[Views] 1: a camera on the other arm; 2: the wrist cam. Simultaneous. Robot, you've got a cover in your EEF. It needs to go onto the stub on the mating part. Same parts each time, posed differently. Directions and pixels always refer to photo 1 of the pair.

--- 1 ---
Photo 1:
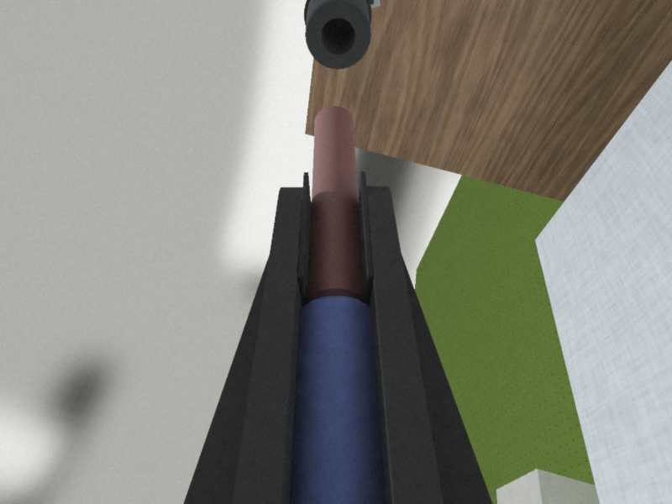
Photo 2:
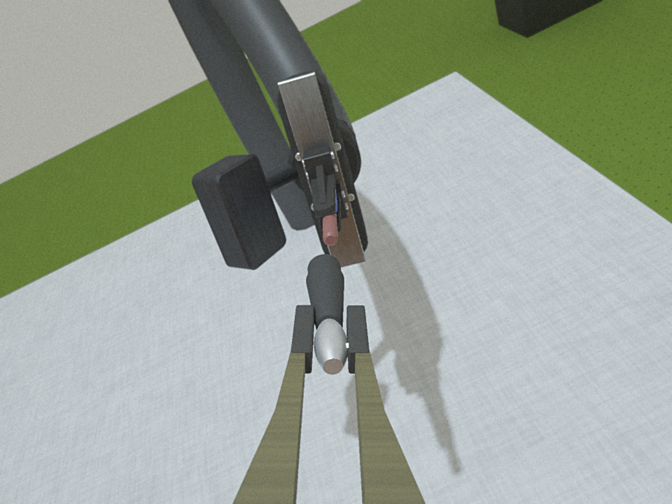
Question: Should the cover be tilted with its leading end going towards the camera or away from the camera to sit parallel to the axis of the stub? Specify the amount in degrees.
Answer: 1.8 degrees away

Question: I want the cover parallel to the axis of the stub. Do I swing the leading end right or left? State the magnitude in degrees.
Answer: 0.2 degrees right

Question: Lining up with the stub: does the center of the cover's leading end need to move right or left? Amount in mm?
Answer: 1 mm left

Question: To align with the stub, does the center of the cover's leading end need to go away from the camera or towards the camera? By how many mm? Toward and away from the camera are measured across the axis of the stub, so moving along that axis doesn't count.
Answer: 4 mm away

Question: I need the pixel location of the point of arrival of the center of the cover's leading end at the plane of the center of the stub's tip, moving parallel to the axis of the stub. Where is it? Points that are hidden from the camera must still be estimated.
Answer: (339, 100)

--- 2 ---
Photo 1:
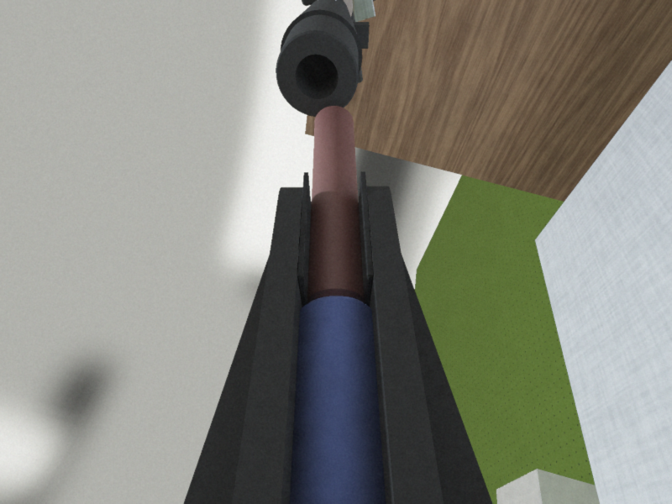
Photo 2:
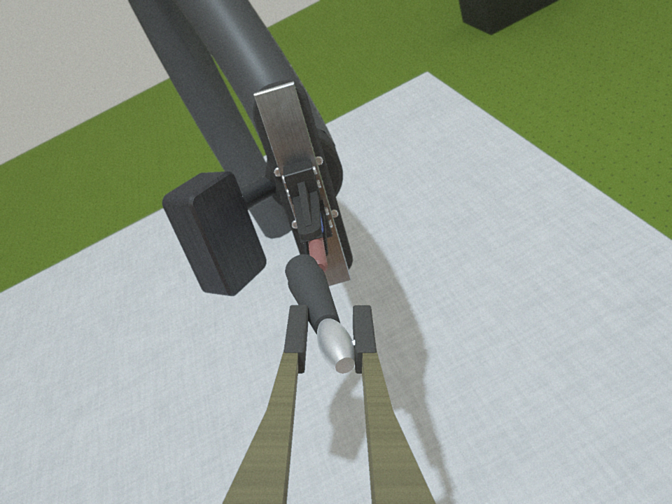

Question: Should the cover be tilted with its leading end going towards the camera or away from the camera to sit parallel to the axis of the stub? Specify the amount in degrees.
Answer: 9.6 degrees away

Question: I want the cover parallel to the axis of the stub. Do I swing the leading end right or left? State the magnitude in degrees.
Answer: 3.2 degrees right

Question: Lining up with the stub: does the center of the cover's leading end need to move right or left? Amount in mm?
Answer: 3 mm right

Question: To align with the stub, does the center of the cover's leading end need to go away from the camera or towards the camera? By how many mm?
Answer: 7 mm away

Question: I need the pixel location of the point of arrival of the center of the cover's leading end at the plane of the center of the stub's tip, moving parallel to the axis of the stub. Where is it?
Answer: (316, 81)

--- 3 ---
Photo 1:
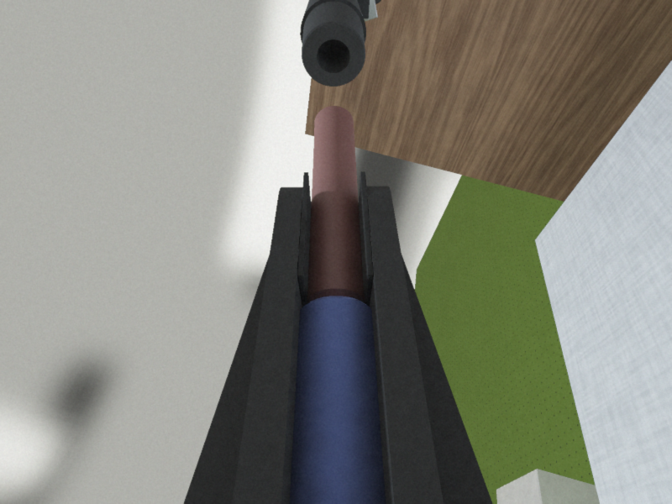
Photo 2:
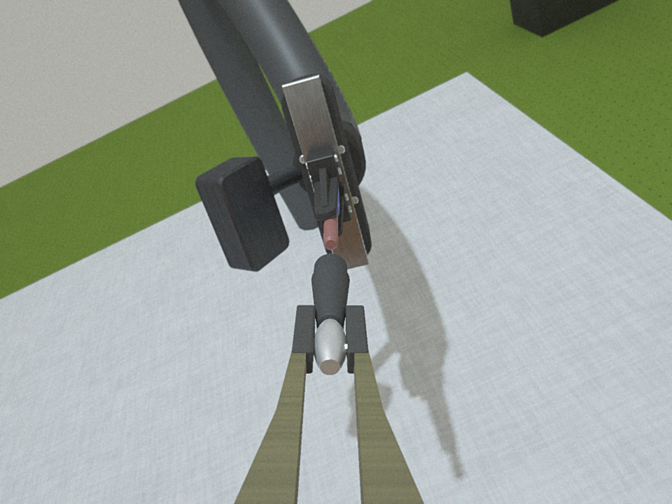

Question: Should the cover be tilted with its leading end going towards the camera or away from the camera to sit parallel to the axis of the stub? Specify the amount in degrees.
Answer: 0.0 degrees

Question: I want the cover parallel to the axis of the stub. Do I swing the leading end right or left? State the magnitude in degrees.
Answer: 0.0 degrees

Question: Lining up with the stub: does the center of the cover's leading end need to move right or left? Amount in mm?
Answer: 0 mm

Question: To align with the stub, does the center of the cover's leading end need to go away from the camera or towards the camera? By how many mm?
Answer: 0 mm

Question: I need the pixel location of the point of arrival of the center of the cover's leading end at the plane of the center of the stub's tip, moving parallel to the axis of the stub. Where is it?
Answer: (334, 119)

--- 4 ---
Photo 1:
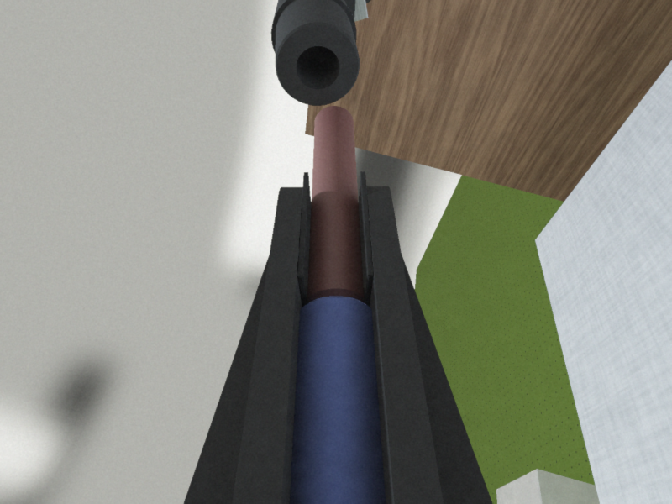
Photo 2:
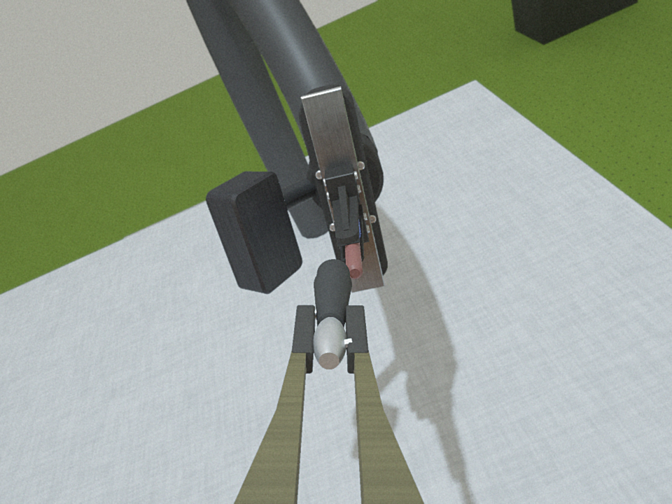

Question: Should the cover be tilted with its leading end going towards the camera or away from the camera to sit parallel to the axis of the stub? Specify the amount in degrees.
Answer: 0.0 degrees

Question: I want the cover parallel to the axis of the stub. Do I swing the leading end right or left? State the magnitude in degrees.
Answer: 4.8 degrees left

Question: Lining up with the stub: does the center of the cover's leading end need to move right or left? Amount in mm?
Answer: 3 mm right

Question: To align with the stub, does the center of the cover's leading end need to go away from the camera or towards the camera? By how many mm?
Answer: 9 mm away

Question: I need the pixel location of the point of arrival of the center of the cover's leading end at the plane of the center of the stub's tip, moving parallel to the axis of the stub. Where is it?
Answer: (317, 73)

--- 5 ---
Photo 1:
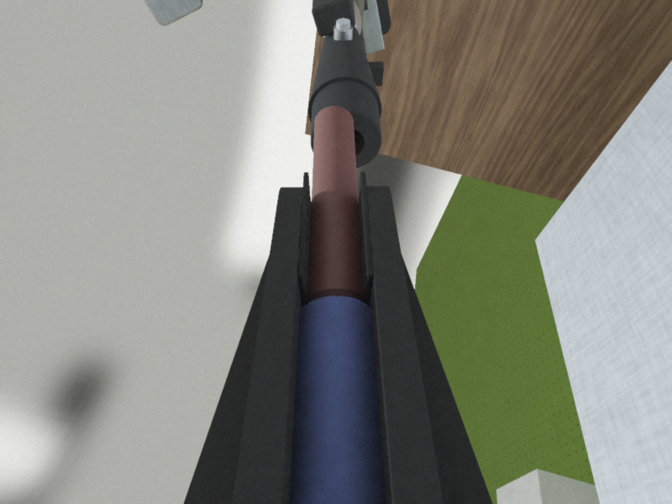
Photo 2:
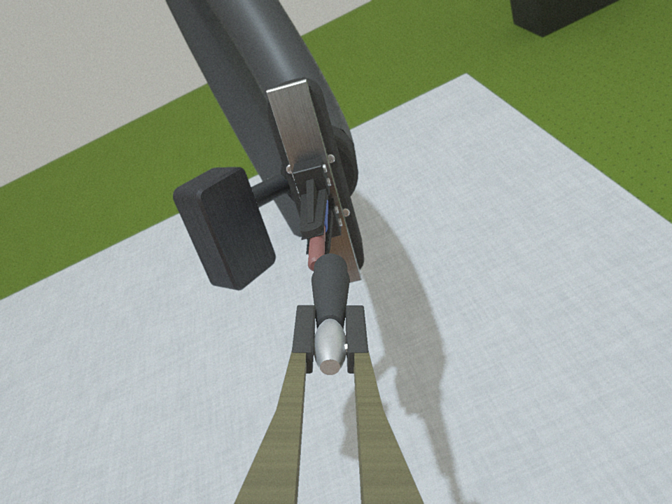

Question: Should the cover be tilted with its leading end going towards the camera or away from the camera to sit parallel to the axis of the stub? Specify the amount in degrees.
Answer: 0.0 degrees

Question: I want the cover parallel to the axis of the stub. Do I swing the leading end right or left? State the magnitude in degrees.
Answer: 0.0 degrees

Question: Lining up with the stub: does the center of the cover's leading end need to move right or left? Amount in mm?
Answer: 2 mm left

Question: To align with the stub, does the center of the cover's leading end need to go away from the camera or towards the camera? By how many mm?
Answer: 6 mm towards

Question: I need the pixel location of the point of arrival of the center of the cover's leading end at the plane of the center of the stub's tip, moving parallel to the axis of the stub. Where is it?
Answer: (346, 145)
